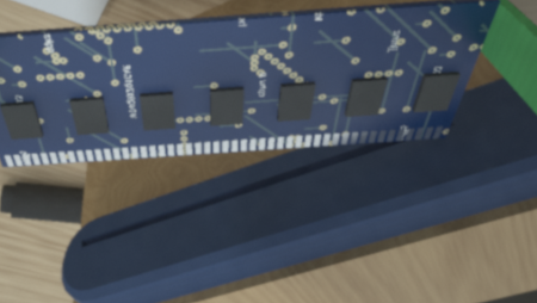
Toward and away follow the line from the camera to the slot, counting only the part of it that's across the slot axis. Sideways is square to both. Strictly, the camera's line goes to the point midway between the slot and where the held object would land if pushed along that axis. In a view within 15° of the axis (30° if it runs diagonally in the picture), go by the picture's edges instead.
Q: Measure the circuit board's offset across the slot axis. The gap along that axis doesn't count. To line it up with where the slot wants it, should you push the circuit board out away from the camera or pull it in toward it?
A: Push out

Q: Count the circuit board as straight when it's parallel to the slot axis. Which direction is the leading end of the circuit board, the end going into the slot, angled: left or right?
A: left

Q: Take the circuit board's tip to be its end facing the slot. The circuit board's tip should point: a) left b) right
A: b
